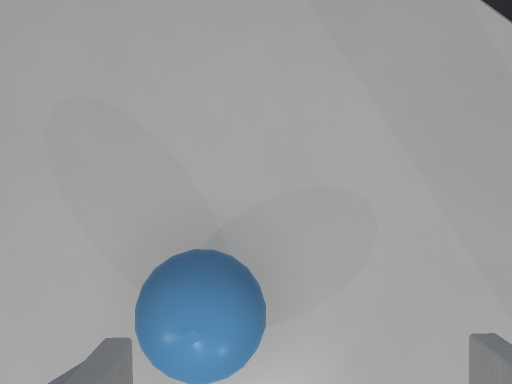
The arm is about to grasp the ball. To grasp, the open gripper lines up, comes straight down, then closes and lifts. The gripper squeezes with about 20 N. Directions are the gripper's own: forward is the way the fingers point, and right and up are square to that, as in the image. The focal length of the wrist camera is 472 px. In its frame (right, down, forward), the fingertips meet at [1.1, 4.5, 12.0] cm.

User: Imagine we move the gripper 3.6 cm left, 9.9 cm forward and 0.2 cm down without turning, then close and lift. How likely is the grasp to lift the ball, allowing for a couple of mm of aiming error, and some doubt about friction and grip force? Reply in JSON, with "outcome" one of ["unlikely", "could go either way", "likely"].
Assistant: {"outcome": "unlikely"}
